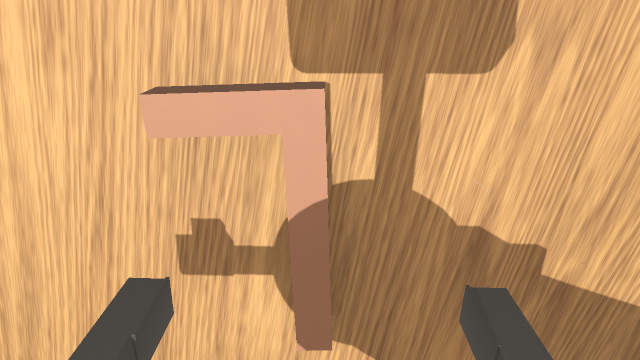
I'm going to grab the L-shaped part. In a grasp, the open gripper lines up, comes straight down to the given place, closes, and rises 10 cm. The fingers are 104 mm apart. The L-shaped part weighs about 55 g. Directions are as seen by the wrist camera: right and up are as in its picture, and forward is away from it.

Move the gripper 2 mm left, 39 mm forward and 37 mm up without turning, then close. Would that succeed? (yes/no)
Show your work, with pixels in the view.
Open fingertips: (197, 189) and (427, 195)
Their height above the table: 8 mm
Way in: clear.
The fingers overlap it by 11 mm from their tips.
Width at the pads: 18 mm
Once gripped, the pads press on it head-on.
Weight: about 55 g
Center of mass: (284, 194), 11 mm horizontally from the middle of where it's gripped
The pads can hold that.
Answer: yes
